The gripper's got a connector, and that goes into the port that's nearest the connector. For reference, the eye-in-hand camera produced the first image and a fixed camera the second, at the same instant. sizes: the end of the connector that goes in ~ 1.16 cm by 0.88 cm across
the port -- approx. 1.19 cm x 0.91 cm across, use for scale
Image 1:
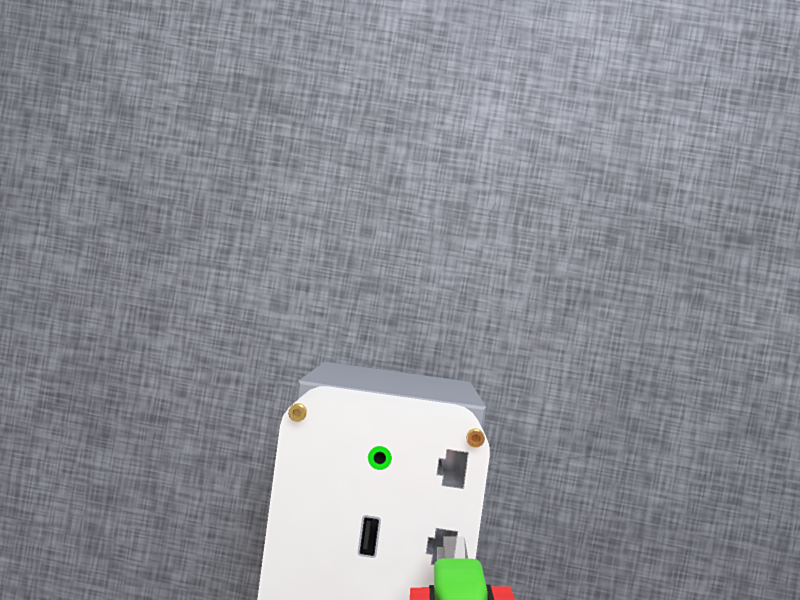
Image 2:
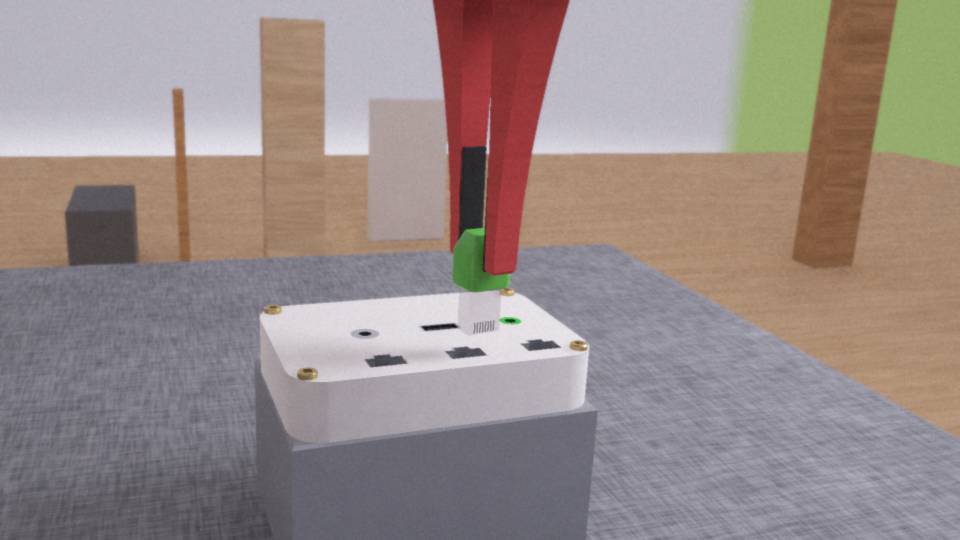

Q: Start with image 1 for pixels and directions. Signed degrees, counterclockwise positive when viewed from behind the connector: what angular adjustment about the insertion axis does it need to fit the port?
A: -9
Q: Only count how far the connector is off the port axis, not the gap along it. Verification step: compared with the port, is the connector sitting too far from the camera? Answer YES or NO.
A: NO
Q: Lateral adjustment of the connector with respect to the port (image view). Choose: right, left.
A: Left
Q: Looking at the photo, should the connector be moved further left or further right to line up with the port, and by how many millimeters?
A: Further left, 3 mm
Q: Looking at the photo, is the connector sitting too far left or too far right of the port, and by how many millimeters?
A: Too far right, 3 mm
